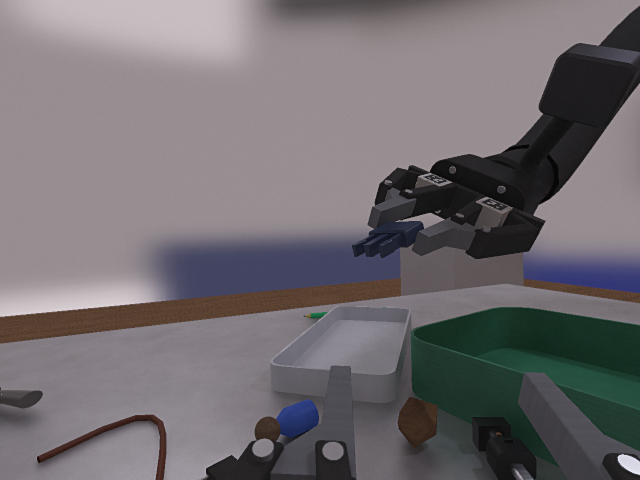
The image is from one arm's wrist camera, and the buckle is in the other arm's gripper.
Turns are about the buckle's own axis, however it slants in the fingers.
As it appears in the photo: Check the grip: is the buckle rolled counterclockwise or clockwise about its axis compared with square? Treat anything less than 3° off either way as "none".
counterclockwise
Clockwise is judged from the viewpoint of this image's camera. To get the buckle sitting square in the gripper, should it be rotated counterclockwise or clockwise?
clockwise
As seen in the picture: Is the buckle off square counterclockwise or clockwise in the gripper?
counterclockwise
